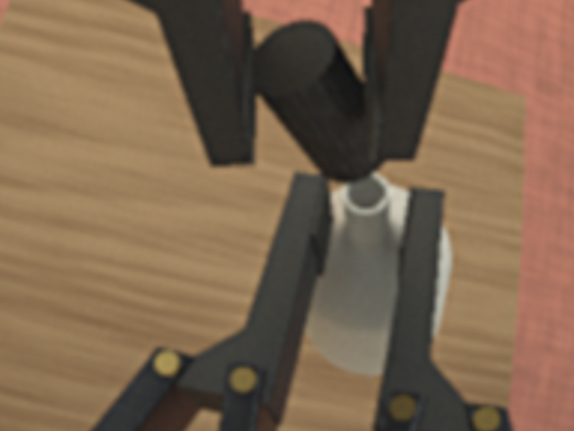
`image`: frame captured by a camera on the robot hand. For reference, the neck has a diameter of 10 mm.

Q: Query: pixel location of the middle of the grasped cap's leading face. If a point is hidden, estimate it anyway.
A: [353, 147]
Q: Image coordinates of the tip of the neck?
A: [366, 192]
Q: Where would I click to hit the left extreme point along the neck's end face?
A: [342, 194]
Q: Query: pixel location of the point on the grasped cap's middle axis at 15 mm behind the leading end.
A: [321, 101]
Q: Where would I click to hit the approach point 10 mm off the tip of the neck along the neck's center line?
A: [364, 167]
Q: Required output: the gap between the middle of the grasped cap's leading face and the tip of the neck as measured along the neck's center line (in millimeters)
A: 17.7
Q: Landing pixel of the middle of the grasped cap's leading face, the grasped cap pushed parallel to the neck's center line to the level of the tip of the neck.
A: [357, 193]
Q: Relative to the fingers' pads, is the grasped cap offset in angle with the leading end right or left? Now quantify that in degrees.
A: 23° right
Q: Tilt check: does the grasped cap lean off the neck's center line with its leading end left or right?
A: right
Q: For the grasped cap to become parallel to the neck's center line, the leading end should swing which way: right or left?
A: left
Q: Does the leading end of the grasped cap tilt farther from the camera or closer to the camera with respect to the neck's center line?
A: closer
